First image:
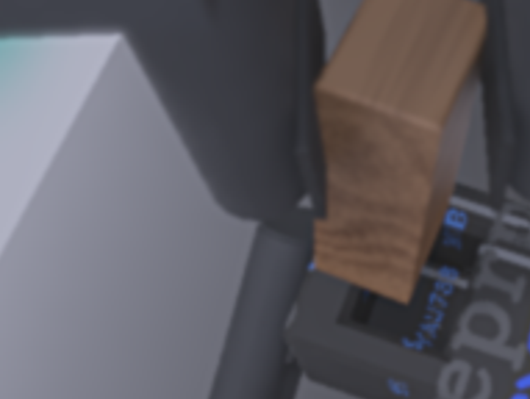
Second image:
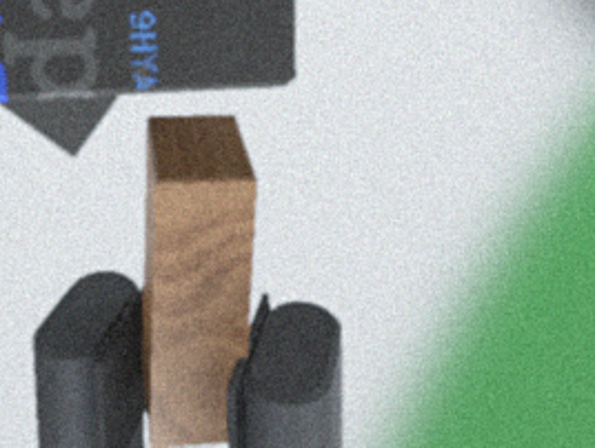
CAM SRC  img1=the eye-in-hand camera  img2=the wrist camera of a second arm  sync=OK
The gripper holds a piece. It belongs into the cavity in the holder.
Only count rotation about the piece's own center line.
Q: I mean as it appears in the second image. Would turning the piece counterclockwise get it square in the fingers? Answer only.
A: No
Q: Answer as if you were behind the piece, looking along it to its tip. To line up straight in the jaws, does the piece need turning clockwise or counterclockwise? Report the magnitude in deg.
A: 23° counterclockwise
